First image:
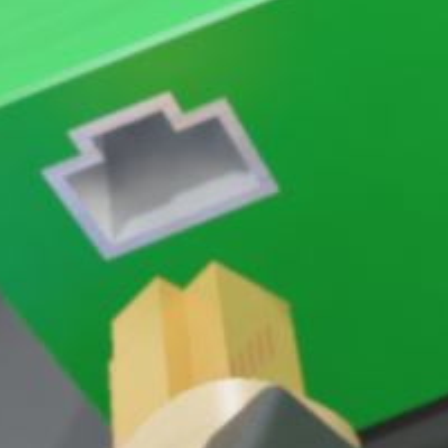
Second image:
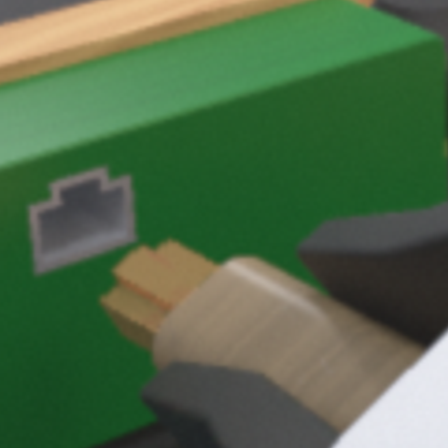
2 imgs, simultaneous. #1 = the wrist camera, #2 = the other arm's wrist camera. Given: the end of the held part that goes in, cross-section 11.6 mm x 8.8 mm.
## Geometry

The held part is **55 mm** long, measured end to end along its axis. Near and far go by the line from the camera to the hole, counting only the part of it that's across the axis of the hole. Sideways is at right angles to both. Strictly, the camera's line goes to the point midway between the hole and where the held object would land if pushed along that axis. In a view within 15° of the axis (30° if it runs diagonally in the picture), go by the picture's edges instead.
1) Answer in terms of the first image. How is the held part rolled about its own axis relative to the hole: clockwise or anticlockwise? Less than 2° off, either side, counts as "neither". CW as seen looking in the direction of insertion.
anticlockwise
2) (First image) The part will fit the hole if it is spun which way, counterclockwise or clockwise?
clockwise
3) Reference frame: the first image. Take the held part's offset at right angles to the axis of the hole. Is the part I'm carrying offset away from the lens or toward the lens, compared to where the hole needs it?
It's offset away from the lens.
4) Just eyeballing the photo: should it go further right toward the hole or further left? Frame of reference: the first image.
It should go further left.
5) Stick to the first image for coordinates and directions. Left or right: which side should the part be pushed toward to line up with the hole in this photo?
left
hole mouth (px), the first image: (163, 180)
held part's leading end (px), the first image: (199, 330)
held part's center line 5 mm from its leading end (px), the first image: (204, 377)
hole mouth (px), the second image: (83, 224)
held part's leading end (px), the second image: (145, 286)
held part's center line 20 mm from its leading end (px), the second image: (242, 341)
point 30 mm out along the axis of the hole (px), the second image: (225, 302)
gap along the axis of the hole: 13.3 mm
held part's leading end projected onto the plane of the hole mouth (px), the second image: (84, 252)
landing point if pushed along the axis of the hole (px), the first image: (186, 219)
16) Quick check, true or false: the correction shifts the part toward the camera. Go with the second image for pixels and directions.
True
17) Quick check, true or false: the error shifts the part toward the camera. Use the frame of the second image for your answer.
False
